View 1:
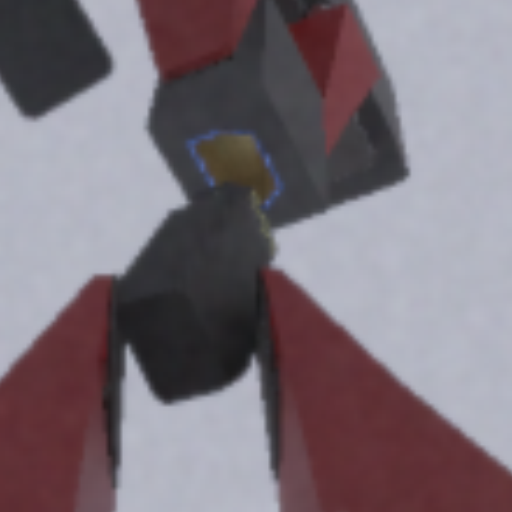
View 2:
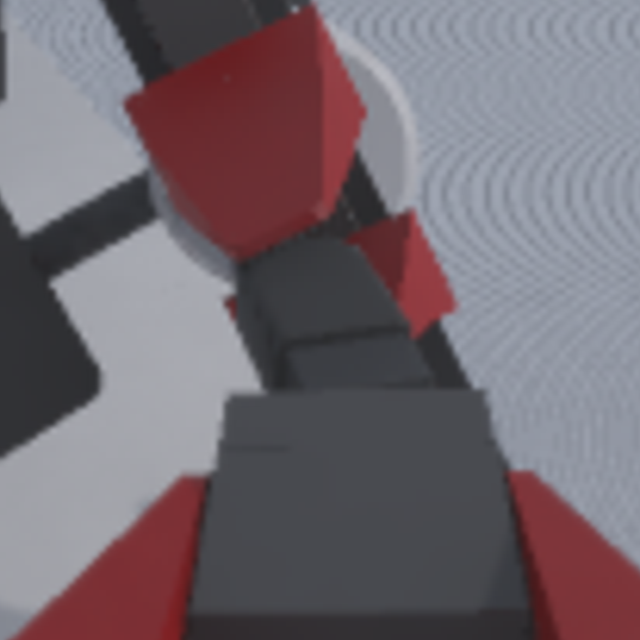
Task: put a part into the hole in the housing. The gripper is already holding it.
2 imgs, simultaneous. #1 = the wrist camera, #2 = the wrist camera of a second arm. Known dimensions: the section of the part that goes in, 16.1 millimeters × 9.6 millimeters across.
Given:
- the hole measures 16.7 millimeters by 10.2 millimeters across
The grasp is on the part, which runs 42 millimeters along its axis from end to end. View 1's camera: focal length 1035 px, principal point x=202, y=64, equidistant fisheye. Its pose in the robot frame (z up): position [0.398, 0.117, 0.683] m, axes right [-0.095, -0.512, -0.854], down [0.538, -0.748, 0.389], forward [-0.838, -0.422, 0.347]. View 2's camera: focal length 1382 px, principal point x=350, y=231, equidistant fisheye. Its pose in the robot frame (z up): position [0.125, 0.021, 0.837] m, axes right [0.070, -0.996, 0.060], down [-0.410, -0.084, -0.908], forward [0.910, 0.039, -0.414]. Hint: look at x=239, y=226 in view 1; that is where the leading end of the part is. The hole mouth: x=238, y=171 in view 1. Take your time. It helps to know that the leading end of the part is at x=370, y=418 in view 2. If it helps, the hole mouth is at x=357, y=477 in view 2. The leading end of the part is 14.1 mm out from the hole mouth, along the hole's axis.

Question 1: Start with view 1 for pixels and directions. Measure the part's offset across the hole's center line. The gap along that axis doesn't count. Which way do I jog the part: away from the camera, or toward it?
toward

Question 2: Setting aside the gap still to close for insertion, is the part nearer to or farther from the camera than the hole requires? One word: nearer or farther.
farther

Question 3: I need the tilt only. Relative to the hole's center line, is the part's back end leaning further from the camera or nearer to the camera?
Nearer

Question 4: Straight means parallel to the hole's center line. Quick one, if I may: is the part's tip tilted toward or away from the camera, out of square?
Away

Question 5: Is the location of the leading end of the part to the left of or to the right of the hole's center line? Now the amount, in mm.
Right, 1 mm

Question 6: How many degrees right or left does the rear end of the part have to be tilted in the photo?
11° right.

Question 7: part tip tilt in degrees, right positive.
11

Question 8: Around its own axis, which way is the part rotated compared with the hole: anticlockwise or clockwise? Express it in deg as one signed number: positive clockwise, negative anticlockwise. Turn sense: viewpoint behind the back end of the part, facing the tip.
0
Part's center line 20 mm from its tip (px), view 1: x=210, y=277
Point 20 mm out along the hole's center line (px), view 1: x=233, y=240
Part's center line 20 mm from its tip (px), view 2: x=327, y=342
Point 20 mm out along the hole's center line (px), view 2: x=356, y=395
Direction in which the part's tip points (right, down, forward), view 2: [0.28, 0.39, -0.88]
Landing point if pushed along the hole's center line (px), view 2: x=372, y=477
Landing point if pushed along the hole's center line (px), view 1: x=243, y=178

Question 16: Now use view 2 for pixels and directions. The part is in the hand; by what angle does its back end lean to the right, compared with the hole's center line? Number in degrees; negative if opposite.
-16

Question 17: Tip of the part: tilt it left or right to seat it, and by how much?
Left by 16°

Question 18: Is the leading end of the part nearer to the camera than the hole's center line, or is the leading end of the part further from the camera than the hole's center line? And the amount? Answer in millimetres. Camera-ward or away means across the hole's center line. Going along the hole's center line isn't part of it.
0 mm
